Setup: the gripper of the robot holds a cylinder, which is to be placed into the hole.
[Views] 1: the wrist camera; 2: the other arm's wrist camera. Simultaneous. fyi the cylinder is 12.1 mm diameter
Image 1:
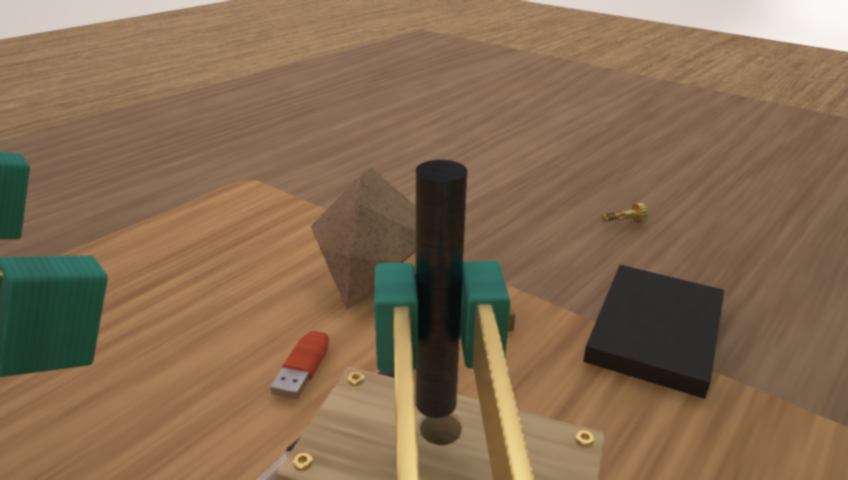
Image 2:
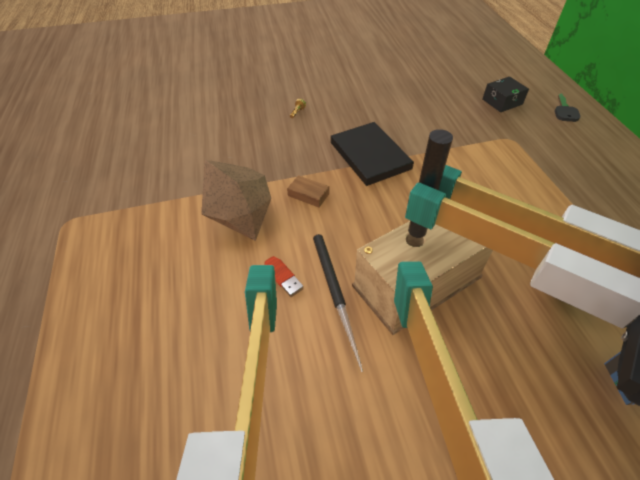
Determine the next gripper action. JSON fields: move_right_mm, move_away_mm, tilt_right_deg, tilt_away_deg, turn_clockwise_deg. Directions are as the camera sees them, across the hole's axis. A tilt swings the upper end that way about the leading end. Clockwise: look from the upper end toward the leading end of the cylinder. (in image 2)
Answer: {"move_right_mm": -0.1, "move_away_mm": 1.8, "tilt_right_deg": 0, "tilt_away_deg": 0, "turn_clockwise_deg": 0}
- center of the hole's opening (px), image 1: (441, 427)
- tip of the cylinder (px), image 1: (436, 402)
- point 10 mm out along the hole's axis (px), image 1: (441, 402)
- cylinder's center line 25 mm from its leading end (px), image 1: (437, 335)
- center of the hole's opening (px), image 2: (415, 239)
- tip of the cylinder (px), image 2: (417, 230)
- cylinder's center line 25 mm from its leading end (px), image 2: (424, 204)
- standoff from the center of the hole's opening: 11 mm
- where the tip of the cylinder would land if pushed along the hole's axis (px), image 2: (414, 241)
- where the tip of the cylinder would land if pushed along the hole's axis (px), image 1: (435, 428)

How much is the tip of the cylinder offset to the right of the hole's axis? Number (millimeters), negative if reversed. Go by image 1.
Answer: -2

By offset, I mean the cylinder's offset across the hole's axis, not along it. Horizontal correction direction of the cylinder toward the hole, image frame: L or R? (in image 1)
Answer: R
